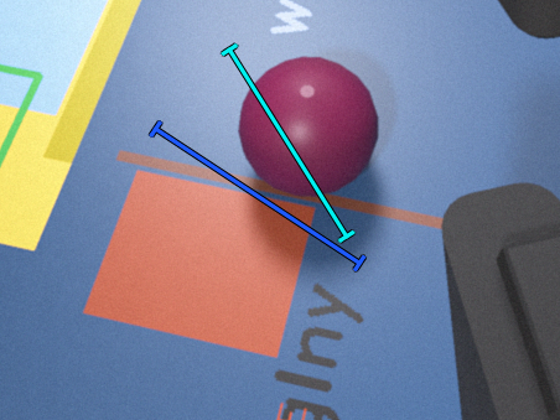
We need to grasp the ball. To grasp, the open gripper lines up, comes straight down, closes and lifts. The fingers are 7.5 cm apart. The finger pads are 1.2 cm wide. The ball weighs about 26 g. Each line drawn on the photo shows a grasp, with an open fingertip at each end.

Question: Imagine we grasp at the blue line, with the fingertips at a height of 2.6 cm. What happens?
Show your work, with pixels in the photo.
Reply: Open fingertips: [155, 128] and [359, 263]
Way in: clear.
Between the pads: nothing. They close 0.2 cm to the side of it.
Answer: The fingers miss it, and close on air.
